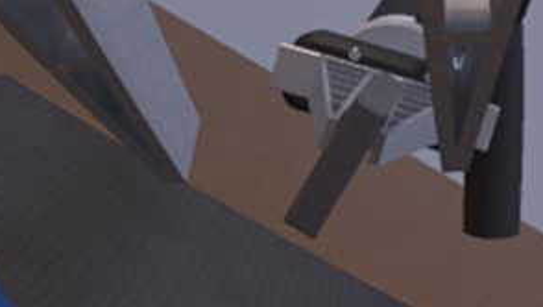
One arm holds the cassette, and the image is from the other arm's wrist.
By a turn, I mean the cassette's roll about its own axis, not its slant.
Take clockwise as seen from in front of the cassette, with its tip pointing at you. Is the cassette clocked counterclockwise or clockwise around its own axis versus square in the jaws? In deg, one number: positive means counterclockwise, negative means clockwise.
-15
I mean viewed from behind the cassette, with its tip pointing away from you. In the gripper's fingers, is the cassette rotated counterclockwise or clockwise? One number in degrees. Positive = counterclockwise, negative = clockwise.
15
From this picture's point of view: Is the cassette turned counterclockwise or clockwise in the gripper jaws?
Clockwise
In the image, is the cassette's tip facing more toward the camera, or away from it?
Toward
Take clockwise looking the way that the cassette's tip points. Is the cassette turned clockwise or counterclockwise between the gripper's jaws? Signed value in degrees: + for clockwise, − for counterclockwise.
-15
